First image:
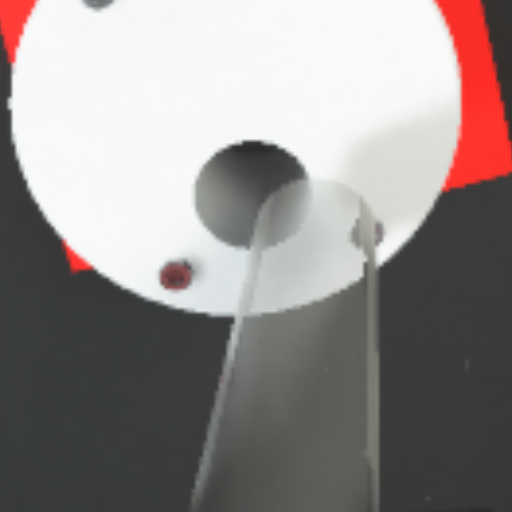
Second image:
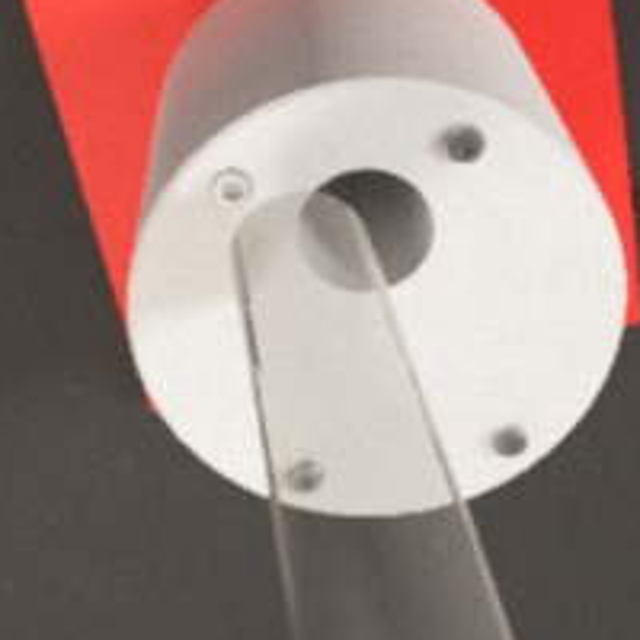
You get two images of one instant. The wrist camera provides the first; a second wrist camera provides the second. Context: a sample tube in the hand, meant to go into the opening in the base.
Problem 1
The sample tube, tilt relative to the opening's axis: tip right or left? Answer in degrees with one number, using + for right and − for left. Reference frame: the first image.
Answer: 5

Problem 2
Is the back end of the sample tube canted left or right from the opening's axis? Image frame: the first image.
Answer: Left

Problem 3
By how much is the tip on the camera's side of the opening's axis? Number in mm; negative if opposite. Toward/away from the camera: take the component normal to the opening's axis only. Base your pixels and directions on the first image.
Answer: -2.8

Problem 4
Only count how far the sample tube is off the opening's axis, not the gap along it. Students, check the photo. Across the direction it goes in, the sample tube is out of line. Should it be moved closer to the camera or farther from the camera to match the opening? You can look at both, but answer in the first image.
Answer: Closer

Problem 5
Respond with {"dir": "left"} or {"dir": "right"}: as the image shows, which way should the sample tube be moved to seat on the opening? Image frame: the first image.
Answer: {"dir": "left"}
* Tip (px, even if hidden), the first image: [315, 230]
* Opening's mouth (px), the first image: [252, 195]
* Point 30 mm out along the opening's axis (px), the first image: [252, 265]
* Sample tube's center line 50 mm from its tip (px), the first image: [300, 376]
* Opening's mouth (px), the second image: [366, 231]
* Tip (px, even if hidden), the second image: [299, 252]
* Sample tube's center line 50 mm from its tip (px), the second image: [348, 439]
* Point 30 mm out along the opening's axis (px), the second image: [381, 325]
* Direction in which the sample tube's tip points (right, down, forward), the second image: [-0.10, -0.63, 0.77]
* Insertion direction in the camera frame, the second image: [-0.01, -0.64, 0.77]
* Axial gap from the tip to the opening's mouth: 11.8 mm
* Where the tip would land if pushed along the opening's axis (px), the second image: [297, 218]
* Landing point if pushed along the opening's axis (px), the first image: [312, 205]
